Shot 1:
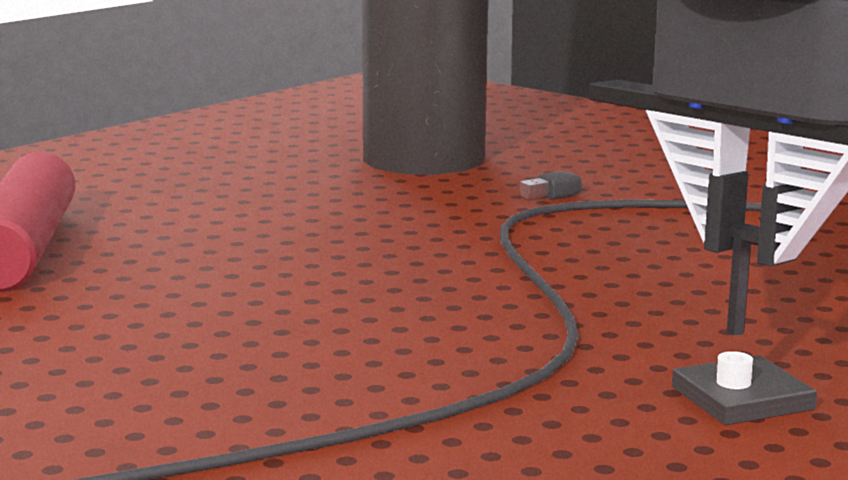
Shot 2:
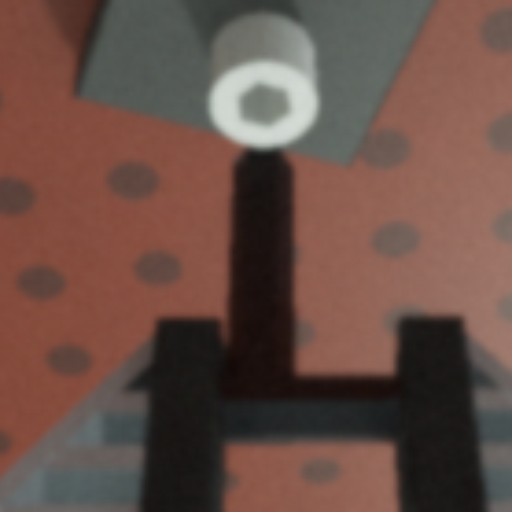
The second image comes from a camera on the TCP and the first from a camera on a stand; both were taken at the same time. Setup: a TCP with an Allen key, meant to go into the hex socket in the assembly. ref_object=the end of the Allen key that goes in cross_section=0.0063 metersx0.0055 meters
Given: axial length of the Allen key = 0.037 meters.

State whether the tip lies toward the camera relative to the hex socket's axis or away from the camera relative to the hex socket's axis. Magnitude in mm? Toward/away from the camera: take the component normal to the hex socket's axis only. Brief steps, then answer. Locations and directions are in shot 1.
Shot 1: tip at [735, 333], hex socket at [735, 358]
Shot 2: tip at [263, 165], hex socket at [263, 105]
Let g be the gap along the axis, d the offset away from shot 1's camera, and s the offset to the right in shot 1
s ≈ -0.5 mm
In shot 1 it looks 8.2 mm out along the axis: 0.93 g + 0.37 d = 8.2
In shot 2 it looks 6.1 mm out along the axis: 0.63 g - 0.63 d - 0.45 s = 6.1
Solving: g = 9.0 mm, d = -0.4 mm
Final answer: Toward, 0.4 mm
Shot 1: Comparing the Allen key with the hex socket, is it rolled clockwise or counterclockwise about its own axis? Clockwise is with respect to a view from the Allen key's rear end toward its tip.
Counterclockwise
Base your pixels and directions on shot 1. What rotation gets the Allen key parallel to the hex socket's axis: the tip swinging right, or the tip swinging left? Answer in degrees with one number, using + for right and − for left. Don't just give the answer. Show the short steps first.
Tip at [735, 333]
30 mm back along its center line: [742, 244]
If it were straight, that would be at [740, 246]
The difference has a component of 1.0 px right
At about 3.15 px/mm, that's 1.0 / 3.15 = 0.3 mm
Its rear end leans asin(0.3 / 30) = 1° that way, so its tip points left
Final answer: 1
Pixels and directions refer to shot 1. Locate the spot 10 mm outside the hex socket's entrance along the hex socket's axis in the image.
[737, 329]
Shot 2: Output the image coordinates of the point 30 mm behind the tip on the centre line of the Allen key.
[260, 375]
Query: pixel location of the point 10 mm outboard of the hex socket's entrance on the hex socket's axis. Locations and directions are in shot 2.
[265, 167]
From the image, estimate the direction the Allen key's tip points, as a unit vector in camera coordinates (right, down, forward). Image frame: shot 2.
[-0.01, -0.68, 0.74]
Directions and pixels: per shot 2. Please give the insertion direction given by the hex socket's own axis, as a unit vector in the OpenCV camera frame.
[-0.04, -0.72, 0.70]
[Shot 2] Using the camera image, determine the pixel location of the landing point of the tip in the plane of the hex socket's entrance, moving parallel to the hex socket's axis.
[261, 109]
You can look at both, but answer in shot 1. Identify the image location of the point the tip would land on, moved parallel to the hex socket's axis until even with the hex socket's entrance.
[733, 358]
